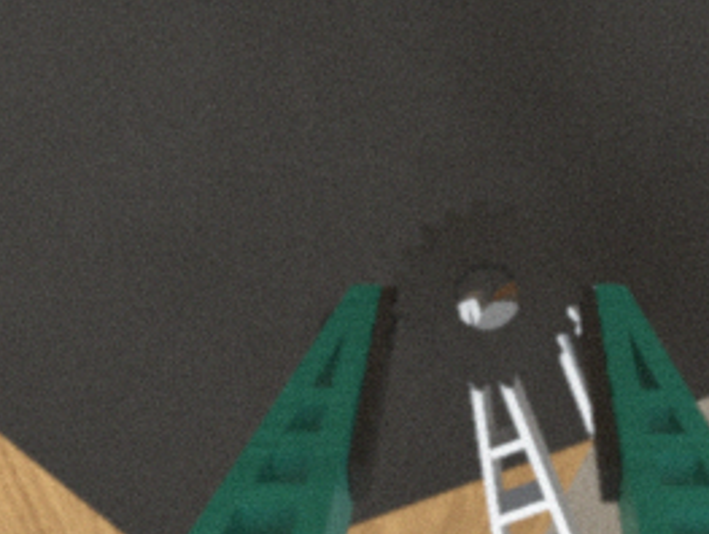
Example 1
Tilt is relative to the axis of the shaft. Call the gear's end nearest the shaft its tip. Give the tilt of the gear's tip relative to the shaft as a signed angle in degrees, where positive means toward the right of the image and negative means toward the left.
-6°
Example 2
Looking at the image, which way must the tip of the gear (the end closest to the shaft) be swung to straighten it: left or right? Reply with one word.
right
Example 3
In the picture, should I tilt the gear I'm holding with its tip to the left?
No
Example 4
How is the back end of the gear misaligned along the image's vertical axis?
Tilted up
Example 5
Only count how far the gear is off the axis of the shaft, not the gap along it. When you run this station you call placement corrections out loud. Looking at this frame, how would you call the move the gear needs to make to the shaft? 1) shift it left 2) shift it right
2
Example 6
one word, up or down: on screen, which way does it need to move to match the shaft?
down
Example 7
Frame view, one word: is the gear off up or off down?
up
